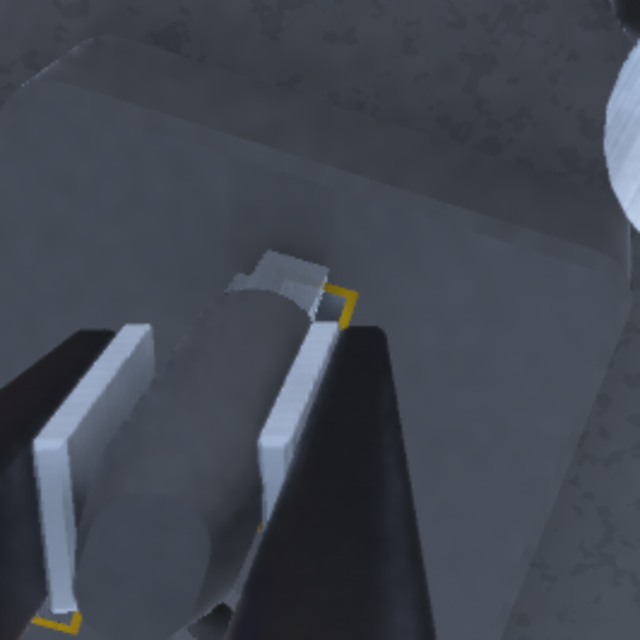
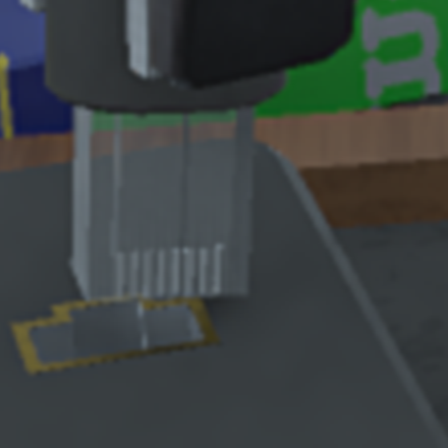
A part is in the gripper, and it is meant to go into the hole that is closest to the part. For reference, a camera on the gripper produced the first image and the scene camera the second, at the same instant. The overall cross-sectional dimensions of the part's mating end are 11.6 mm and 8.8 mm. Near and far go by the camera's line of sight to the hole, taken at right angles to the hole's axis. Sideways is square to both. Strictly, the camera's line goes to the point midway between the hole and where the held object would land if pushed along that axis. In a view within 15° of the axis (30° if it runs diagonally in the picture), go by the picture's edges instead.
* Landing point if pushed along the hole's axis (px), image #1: (288, 298)
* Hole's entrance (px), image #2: (114, 334)

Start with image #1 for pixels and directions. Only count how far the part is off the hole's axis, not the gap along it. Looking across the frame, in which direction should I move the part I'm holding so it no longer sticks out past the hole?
To the right.

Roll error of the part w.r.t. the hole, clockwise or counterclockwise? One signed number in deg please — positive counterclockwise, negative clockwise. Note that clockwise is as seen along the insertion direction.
0
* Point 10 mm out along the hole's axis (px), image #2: (101, 204)
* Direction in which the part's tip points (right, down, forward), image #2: [-0.01, 0.89, 0.45]

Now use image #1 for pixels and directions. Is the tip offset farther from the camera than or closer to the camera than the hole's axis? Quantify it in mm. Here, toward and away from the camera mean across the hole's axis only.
3.5 mm closer

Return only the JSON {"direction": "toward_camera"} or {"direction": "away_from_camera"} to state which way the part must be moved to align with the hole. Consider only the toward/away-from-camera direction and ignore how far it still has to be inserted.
{"direction": "away_from_camera"}
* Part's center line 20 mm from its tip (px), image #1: (234, 398)
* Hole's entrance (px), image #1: (300, 335)
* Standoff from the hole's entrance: 2.3 mm
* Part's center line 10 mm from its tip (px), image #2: (163, 153)
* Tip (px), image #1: (283, 309)

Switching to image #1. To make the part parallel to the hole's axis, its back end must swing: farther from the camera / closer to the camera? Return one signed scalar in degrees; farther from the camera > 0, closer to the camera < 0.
7

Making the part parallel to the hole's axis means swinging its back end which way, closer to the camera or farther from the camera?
Farther
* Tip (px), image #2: (159, 284)
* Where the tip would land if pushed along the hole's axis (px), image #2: (162, 313)

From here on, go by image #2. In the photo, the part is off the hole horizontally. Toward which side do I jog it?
The left side

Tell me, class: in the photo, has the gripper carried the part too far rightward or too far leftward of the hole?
It has carried it too far rightward.
